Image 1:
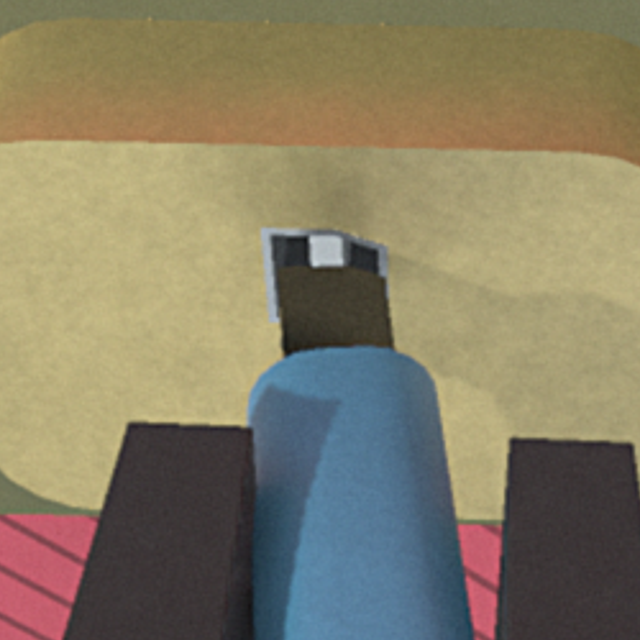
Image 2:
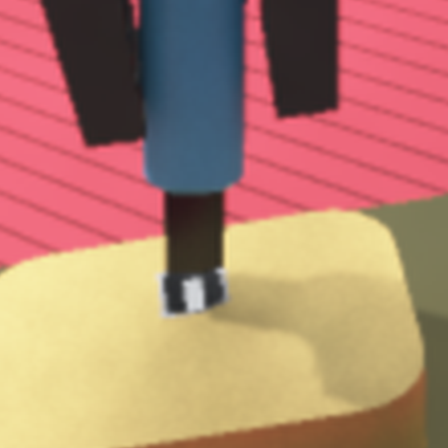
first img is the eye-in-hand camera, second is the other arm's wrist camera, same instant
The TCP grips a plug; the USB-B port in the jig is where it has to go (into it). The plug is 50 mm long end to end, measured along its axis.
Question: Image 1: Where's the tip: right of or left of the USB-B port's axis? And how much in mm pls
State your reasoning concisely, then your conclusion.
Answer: Tip at [332, 309], USB-B port at [326, 277]
Gap along the axis ≈ 4.1 mm
Pushed straight in, it lands at [336, 267]
Its miss has a component of 8.9 px right
Scale that way ≈ 14.23 px/mm
Offset = 8.9 / 14.23 = 0.6 mm
Final answer: Right, 0.6 mm
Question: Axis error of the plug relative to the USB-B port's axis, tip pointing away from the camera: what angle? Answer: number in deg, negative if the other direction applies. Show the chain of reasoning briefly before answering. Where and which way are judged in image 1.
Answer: Tip at [332, 309]
20 mm back along its center line: [351, 513]
If it were straight, that would be at [306, 543]
The difference has a component of 29.0 px closer to the camera
At about 10.22 px/mm, that's 29.0 / 10.22 = 2.8 mm
Its tail end leans asin(2.8 / 20) = 8° that way, so its tip points farther from the camera
Final answer: 8
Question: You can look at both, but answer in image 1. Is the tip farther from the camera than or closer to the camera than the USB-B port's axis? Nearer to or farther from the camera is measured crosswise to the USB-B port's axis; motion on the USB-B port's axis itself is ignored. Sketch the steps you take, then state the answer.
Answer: Image 1: tip at [332, 309], USB-B port at [326, 277]
Image 2: tip at [194, 258], USB-B port at [193, 290]
Let g be the gap along the axis, d the offset away from image 1's camera, and s the offset to the right in image 1
s ≈ 0.6 mm
In image 1 it looks 2.1 mm out along the axis: 0.71 g + 0.71 d = 2.1
In image 2 it looks 3.8 mm out along the axis: 0.79 g - 0.6 d - 0.09 s = 3.8
Solving: g = 4.0 mm, d = -1.1 mm
Final answer: Closer
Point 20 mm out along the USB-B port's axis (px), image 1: [301, 500]
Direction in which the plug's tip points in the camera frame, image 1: [-0.12, -0.57, 0.81]
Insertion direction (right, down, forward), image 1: [0.02, -0.68, 0.74]
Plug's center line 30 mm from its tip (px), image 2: [191, 16]
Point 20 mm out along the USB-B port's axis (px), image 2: [169, 153]
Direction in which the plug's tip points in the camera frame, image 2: [0.00, 0.74, 0.67]
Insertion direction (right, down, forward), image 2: [0.13, 0.64, 0.76]
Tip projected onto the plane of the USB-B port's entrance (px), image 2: [198, 284]
